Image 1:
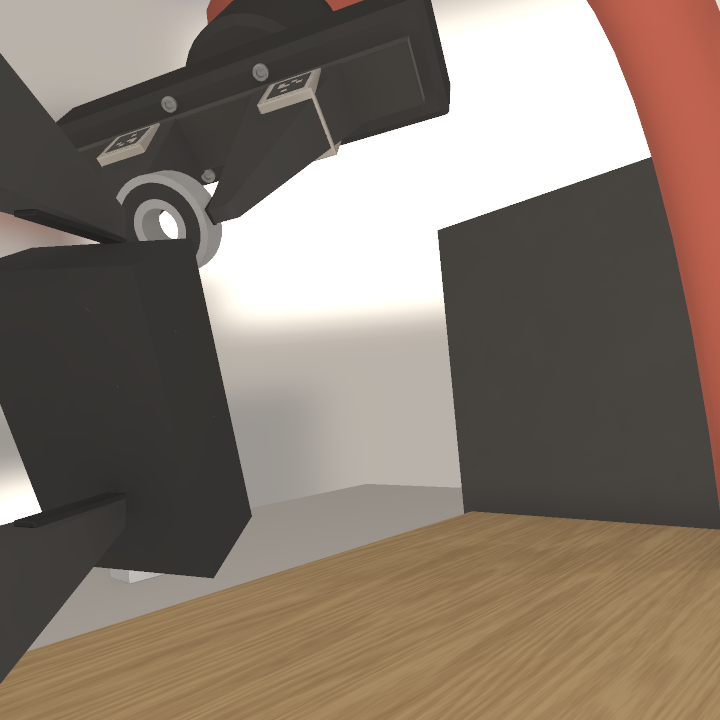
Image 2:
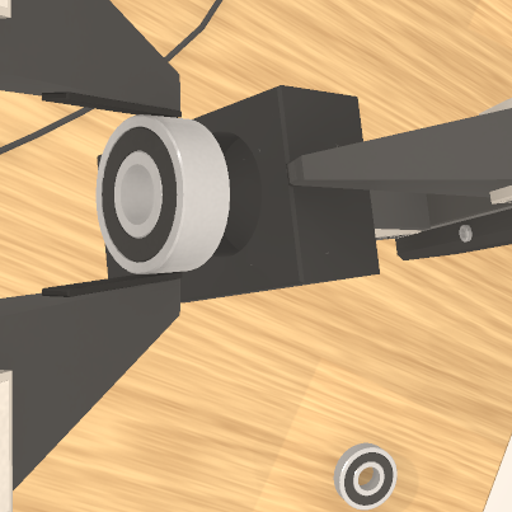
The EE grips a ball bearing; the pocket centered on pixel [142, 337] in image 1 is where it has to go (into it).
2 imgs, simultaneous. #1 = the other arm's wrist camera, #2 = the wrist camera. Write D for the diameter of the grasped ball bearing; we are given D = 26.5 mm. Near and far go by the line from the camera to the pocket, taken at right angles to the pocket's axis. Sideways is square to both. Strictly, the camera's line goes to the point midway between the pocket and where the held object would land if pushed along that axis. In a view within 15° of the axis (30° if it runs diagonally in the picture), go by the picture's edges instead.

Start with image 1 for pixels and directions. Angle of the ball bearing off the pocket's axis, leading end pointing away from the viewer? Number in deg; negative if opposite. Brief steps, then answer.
Leading end at (159, 228)
10 mm back along its center line: (179, 220)
If it were straight, that would be at (179, 221)
The difference has a component of 0.2 px toward the viewer
At about 3.2 px/mm, that's 0.2 / 3.2 = 0.1 mm
Its tail end leans asin(0.1 / 10) = 1° that way, so its leading end points away from the viewer
Answer: 1
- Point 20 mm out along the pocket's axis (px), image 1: (184, 309)
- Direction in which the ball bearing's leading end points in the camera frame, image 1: [-0.23, 0.41, -0.88]
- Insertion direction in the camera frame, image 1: [-0.22, 0.41, -0.88]
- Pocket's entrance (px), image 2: (220, 194)
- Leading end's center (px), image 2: (182, 194)
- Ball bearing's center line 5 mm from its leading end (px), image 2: (155, 194)
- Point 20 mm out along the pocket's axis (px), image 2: (133, 194)
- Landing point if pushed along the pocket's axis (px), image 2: (286, 195)
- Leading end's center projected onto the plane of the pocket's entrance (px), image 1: (103, 249)
